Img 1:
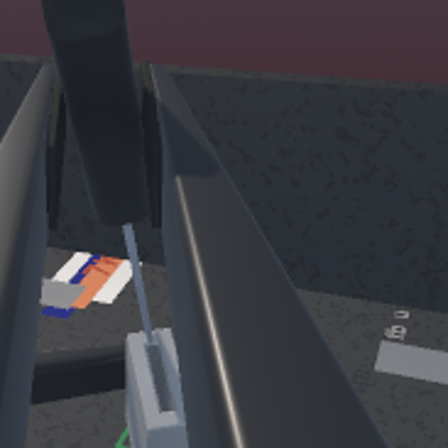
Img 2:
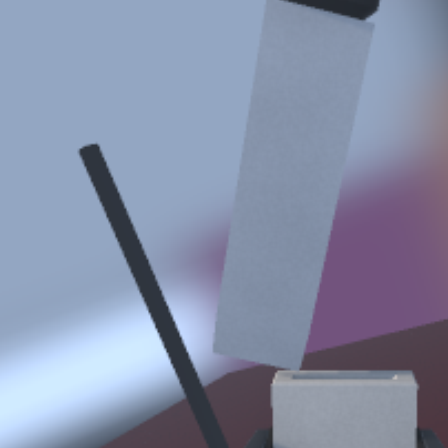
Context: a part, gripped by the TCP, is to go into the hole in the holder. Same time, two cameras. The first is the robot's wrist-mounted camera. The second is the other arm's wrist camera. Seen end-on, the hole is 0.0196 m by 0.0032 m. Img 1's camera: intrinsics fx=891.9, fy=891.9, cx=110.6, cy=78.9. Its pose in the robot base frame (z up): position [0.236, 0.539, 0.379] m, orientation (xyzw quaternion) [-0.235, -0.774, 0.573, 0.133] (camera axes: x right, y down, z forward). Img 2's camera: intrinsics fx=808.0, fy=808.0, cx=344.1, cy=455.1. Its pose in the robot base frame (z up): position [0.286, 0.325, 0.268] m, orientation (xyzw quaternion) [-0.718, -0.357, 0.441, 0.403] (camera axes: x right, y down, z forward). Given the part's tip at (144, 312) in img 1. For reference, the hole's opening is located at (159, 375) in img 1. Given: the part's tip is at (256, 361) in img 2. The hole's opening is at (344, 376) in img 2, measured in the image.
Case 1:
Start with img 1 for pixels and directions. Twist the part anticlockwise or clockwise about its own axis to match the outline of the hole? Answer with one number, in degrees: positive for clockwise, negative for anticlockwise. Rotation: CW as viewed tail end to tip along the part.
0

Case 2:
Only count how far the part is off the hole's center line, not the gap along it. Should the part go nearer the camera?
Yes

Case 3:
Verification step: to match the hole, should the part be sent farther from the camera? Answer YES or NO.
NO

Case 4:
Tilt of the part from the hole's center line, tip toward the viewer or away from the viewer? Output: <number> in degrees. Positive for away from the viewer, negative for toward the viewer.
14

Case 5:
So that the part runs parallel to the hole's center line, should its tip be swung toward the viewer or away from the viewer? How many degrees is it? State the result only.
Toward, 14°

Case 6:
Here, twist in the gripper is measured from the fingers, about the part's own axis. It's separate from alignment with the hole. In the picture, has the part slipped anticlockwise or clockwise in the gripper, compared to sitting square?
anticlockwise

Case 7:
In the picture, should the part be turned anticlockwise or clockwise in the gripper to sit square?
clockwise

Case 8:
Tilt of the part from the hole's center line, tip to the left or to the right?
Right

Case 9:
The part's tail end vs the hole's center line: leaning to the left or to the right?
Left

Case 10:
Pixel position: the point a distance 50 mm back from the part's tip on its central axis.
(126, 221)

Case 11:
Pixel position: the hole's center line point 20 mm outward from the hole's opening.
(161, 327)

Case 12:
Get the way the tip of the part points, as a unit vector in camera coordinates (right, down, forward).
[0.11, 0.61, 0.78]

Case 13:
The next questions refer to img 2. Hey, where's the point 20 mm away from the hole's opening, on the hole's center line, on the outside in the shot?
(344, 275)

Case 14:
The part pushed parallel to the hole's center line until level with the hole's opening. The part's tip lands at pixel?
(256, 377)

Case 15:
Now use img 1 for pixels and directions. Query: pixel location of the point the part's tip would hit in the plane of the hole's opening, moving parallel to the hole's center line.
(144, 319)
